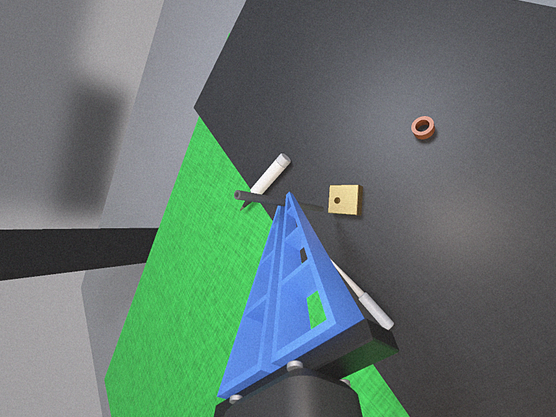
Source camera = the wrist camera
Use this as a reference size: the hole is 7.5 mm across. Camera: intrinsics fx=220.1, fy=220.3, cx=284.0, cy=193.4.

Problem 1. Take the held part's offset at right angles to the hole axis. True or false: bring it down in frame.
False

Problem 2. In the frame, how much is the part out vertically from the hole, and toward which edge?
11.8 mm, toward the bottom edge

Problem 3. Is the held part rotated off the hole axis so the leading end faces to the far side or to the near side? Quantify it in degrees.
1° to the far side

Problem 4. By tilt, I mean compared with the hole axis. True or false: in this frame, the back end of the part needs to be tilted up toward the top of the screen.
False

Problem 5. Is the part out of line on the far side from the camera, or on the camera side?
On the far side from the camera, 6.8 mm.
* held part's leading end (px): [321, 208]
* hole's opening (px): [337, 200]
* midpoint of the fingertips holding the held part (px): [285, 198]
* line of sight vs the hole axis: 25°
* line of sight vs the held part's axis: 27°
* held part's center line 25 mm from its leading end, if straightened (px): [308, 207]
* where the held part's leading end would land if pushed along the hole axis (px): [330, 209]
